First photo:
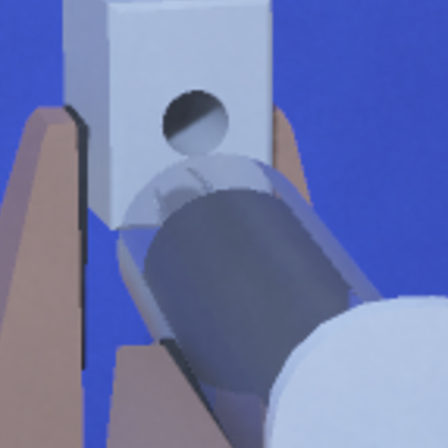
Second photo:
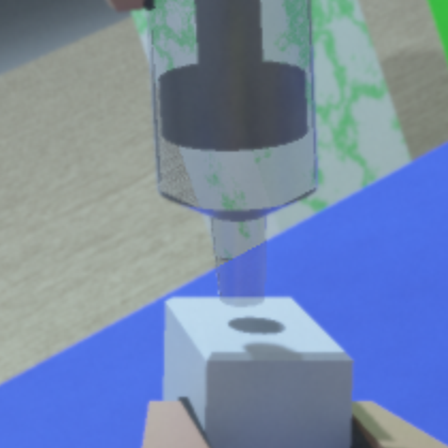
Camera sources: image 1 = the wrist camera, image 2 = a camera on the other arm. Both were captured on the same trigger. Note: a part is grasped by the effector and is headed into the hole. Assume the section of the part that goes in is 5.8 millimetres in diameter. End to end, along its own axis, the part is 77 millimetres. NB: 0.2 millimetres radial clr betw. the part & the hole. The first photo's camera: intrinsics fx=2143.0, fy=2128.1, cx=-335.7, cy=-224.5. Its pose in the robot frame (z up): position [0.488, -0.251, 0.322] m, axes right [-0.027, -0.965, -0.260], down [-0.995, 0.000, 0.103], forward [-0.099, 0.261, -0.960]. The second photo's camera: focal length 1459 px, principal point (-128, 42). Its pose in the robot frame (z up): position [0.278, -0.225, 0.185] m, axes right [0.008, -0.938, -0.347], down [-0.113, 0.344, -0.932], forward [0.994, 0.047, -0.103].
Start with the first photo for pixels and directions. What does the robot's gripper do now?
Swing the part's rear end 5° right and 5° up in the image, pivoting on its tip. Move the part 2.8 mm right and 5.0 mm up in the image. Then slide it straight in.

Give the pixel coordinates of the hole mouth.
(195, 123)

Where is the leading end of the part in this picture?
(180, 191)

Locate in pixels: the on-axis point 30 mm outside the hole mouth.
(325, 222)

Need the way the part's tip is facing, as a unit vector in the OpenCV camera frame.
[0.00, -0.18, 0.98]

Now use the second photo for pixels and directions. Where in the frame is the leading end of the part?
(242, 298)

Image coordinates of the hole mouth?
(256, 325)

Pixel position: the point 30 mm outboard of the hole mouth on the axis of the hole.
(264, 56)

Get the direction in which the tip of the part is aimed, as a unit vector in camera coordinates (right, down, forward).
[0.09, 0.98, 0.19]

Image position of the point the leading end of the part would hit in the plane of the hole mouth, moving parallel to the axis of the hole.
(241, 339)

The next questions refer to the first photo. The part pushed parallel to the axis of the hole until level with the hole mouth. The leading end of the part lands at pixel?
(164, 177)
